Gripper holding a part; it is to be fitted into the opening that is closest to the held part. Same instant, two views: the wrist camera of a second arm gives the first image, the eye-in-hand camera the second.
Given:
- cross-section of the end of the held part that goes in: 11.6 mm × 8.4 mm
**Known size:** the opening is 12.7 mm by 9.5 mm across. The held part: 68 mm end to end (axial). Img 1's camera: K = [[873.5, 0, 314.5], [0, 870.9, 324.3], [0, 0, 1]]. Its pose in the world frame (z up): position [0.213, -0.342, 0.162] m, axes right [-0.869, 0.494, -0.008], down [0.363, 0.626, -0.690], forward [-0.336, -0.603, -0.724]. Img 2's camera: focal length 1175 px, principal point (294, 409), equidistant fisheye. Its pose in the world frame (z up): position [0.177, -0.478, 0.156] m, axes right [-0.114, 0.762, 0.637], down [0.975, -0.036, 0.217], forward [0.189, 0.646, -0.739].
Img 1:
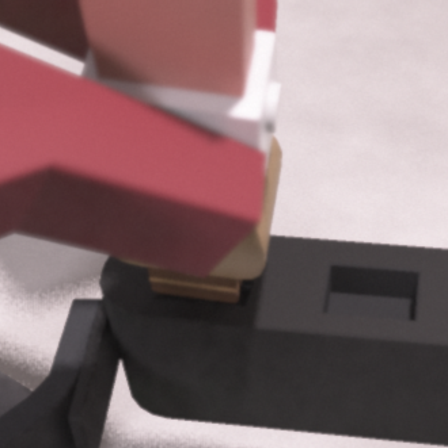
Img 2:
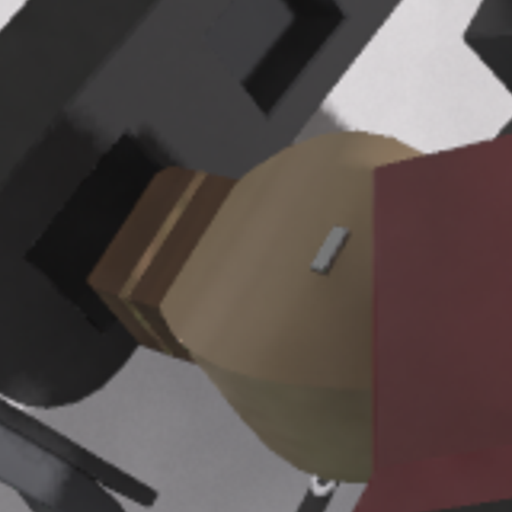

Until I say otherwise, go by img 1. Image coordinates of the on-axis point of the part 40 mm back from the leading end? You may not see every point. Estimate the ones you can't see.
(178, 71)
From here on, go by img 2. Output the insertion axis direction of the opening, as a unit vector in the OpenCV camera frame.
[-0.65, -0.24, 0.72]
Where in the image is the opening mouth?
(114, 231)
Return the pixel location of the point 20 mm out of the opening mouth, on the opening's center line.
(278, 268)
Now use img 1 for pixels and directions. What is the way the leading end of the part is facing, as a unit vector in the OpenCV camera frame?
[-0.06, 0.45, 0.89]
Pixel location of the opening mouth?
(207, 277)
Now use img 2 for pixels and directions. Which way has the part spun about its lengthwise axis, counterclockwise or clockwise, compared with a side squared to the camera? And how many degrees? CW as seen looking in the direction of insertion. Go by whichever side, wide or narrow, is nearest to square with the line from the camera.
clockwise, 26 deg
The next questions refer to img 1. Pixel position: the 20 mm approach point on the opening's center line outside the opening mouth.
(190, 164)
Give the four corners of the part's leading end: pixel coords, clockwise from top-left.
(169, 246), (242, 256), (233, 302), (159, 292)
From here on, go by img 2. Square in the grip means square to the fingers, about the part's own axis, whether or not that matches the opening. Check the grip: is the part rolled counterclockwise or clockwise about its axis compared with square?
clockwise
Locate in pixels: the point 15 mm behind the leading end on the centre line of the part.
(302, 297)
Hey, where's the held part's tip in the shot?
(144, 253)
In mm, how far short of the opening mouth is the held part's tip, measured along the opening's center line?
2.4 mm
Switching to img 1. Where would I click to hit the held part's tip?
(201, 274)
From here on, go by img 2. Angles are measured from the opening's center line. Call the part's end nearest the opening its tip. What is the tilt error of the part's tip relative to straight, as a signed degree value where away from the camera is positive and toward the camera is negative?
-16°
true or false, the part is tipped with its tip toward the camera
true
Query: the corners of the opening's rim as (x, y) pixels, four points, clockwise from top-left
(126, 131), (195, 209), (103, 331), (27, 256)
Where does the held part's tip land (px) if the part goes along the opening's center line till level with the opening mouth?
(127, 249)
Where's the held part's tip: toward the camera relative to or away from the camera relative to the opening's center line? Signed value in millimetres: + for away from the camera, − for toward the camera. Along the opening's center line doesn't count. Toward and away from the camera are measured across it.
1.5
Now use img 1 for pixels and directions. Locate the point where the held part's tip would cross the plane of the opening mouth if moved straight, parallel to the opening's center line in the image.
(203, 286)
